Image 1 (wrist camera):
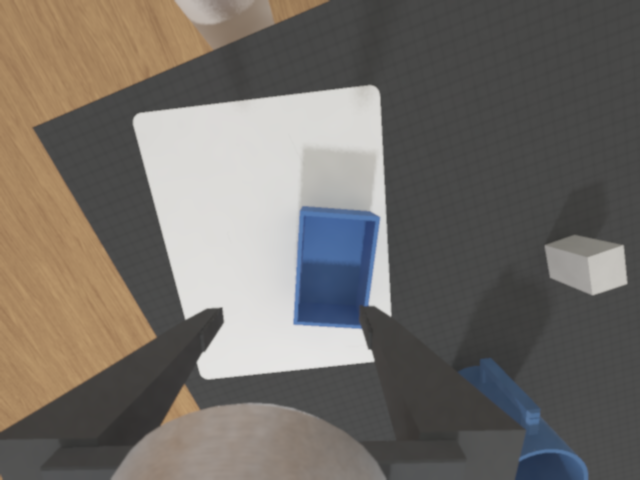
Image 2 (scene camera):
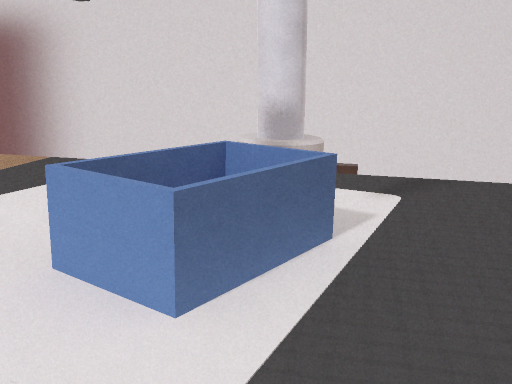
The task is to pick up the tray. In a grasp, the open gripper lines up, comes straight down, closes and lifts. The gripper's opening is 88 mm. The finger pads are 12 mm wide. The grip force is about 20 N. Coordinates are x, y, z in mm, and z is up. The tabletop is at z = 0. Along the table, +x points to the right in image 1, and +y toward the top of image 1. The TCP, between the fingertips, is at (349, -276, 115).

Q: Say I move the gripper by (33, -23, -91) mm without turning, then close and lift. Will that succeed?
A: Yes.

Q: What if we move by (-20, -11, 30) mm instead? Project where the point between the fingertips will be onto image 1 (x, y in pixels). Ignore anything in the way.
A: (250, 361)

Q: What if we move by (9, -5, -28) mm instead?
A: (307, 300)

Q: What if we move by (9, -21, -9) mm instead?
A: (305, 334)

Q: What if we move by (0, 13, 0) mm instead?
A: (291, 294)

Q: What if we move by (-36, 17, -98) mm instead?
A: (264, 248)

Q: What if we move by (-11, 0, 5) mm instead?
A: (273, 318)

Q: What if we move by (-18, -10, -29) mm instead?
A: (272, 306)

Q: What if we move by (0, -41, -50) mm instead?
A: (298, 326)
